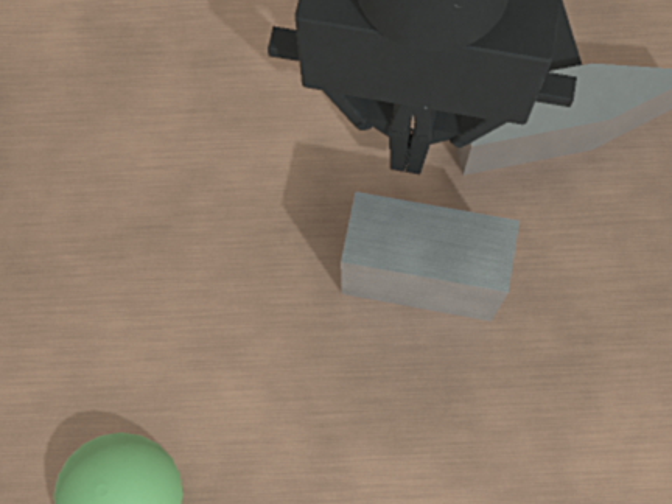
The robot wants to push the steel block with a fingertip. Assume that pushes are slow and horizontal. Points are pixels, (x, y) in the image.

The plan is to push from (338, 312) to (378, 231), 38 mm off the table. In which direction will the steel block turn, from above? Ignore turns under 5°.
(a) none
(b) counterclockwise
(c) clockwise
c
